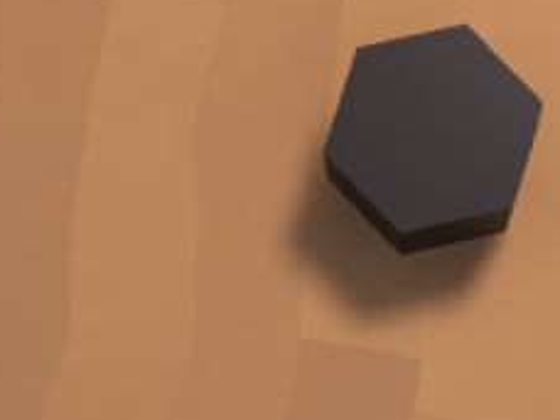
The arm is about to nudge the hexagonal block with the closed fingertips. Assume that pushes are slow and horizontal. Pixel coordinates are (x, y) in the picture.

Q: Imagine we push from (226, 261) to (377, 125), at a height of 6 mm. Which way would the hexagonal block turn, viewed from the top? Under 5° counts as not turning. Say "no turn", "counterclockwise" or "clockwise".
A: clockwise
